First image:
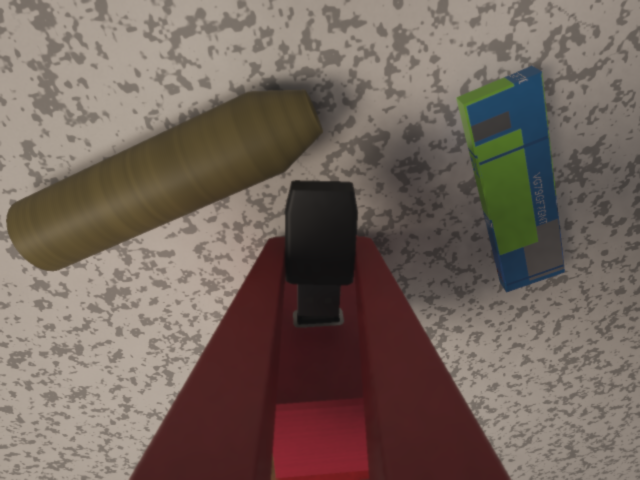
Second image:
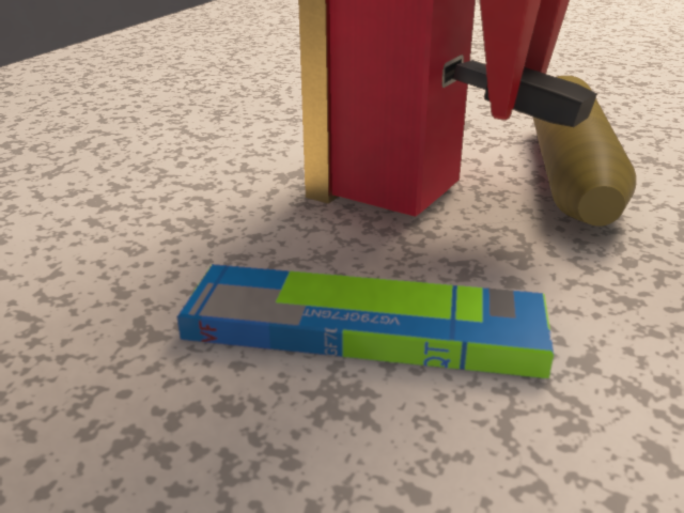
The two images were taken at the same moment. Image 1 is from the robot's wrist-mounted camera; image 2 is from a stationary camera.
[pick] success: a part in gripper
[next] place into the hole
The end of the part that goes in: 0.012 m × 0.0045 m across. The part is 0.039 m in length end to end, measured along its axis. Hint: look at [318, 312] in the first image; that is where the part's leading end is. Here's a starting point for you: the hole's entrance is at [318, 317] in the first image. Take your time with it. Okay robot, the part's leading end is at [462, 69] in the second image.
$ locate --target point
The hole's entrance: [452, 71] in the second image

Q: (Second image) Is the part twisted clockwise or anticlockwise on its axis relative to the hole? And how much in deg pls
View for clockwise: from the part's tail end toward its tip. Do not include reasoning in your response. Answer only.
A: Clockwise, 5 degrees

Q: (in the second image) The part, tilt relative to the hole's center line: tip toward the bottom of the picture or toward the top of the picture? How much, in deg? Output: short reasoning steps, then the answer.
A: Tip at [462, 69]
30 mm back along its center line: [555, 100]
If it were straight, that would be at [560, 83]
The difference has a component of 17.1 px toward the bottom of the picture
At about 3.66 px/mm, that's 17.1 / 3.66 = 4.7 mm
Its tail end leans asin(4.7 / 30) = 9° that way, so its tip points toward the top of the picture
=> Up, 9 degrees

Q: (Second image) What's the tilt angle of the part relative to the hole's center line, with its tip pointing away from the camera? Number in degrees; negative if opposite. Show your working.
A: Tip at [462, 69]
30 mm back along its center line: [555, 100]
If it were straight, that would be at [560, 83]
The difference has a component of 0.0 px nearer to the camera
At about 0.88 px/mm, that's 0.0 / 0.88 = 0.0 mm
Its tail end leans asin(0.0 / 30) = 0° that way
=> 0

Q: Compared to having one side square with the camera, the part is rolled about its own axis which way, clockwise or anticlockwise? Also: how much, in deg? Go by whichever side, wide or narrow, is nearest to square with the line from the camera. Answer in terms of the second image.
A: Anticlockwise, 14 degrees

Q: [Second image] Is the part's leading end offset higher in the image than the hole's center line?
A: Yes

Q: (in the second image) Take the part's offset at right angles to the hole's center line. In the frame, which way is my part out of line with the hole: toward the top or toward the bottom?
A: top

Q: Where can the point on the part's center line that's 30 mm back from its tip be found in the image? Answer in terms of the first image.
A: [321, 218]

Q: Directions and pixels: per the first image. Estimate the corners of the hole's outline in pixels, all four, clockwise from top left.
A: [296, 312], [338, 309], [340, 322], [297, 325]

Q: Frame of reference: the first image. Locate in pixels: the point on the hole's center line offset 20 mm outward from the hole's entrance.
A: [317, 264]

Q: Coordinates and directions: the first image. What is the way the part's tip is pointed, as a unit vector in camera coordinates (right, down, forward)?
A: [-0.03, 0.89, 0.45]

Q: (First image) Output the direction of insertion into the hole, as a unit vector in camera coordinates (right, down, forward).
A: [0.00, 0.81, 0.58]

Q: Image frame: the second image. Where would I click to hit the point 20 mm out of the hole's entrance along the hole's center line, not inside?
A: [515, 80]

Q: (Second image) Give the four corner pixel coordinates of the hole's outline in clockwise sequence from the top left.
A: [444, 67], [461, 58], [460, 74], [443, 84]

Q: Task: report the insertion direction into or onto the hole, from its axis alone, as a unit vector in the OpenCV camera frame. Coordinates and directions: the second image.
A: [-0.84, -0.27, 0.46]

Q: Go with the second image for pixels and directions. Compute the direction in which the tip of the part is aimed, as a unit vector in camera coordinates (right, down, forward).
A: [-0.81, -0.41, 0.41]

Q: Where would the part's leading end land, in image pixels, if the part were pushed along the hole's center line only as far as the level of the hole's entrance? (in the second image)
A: [453, 67]

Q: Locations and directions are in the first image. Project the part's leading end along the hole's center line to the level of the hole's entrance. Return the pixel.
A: [318, 319]
